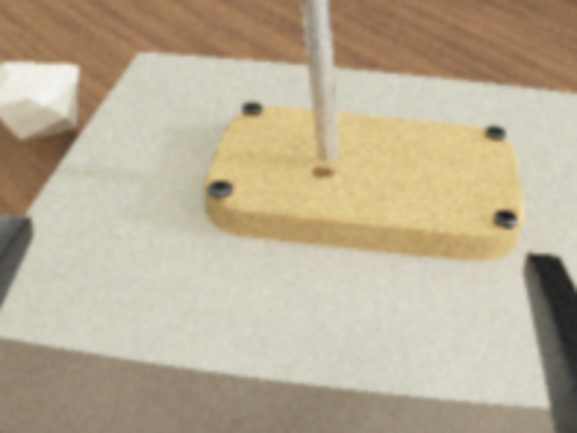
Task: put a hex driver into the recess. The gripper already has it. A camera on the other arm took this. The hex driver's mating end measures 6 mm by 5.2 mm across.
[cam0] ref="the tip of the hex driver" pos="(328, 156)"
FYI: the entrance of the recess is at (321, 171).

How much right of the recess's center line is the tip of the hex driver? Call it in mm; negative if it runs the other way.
1.6

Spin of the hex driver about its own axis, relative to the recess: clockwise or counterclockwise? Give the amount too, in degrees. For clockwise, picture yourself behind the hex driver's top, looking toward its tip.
Unclear from this view: somewhere between 44 degrees clockwise and 8 degrees counterclockwise. I'd look again from closer, or from another side.

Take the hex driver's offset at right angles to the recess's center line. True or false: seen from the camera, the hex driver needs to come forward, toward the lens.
True

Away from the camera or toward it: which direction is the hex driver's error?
Away from the camera.

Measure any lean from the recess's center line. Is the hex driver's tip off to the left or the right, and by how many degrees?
The right, 7°

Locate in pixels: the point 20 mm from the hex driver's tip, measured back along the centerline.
(322, 85)

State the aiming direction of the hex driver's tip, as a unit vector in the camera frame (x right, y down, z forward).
[0.09, 0.83, 0.54]

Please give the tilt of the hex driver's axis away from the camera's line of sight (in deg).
59

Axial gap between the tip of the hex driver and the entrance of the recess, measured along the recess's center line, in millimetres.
2.1 mm

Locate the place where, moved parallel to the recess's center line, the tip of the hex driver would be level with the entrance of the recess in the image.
(328, 163)

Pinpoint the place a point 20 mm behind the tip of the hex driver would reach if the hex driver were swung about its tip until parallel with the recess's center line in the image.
(332, 85)

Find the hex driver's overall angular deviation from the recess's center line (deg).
7
